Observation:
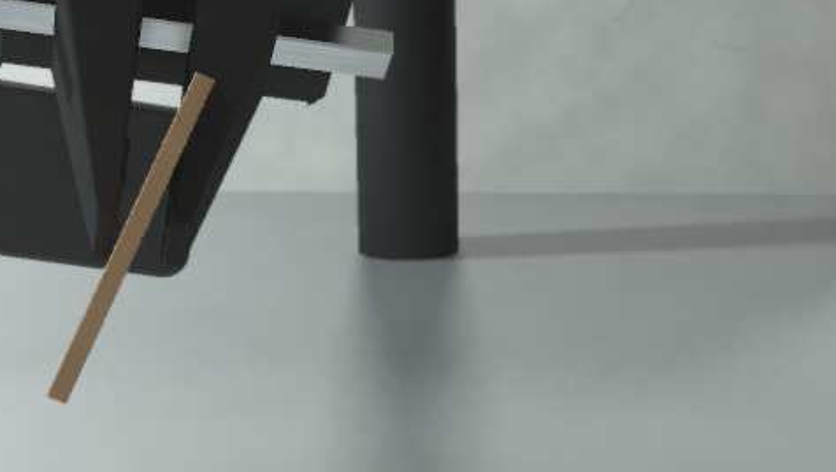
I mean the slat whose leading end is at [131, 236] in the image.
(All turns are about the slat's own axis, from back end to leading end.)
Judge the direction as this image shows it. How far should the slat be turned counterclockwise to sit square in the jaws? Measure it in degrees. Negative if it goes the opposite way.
17

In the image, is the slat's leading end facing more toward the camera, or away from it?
Toward
